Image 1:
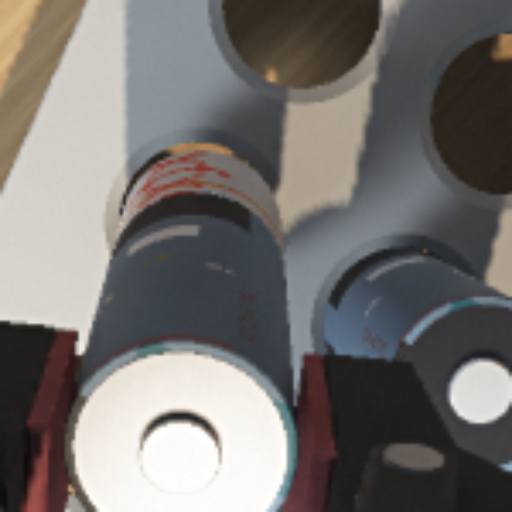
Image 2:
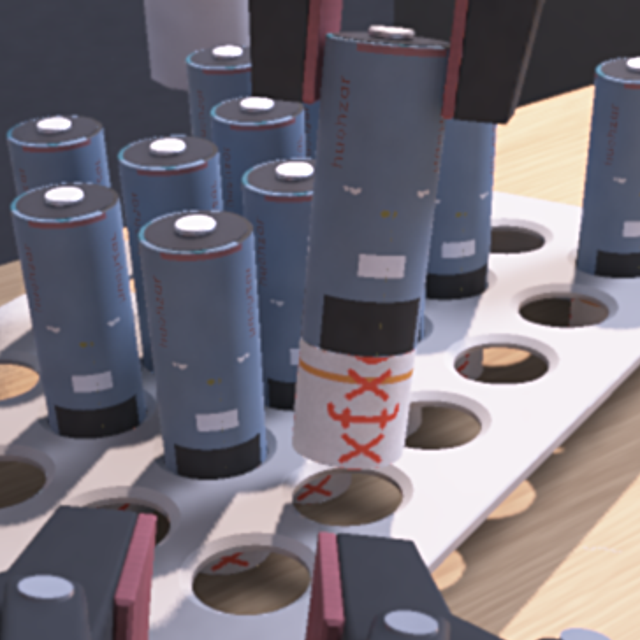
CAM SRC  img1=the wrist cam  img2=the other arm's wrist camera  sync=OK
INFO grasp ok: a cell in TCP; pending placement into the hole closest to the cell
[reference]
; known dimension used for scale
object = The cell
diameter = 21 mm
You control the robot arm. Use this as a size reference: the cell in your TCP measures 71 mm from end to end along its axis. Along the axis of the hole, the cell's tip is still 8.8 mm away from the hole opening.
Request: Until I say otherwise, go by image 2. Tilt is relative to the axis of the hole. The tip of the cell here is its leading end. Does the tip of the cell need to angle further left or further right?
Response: Further right

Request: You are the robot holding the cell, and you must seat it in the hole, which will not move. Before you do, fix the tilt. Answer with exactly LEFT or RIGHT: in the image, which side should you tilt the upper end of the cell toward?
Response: LEFT

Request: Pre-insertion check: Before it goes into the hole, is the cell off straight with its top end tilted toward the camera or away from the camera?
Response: Its top end is tilted 10° away from the camera.

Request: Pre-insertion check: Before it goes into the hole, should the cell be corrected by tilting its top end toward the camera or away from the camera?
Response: Its top end should be tilted 10° toward the camera.
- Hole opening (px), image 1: (198, 223)
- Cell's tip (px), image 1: (201, 229)
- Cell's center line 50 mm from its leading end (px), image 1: (188, 369)
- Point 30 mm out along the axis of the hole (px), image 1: (214, 247)
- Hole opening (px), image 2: (347, 489)
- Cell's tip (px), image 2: (347, 449)
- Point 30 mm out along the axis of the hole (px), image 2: (345, 345)
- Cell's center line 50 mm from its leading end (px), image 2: (376, 169)
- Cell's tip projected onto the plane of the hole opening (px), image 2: (347, 489)
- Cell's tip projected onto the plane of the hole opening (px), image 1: (197, 223)
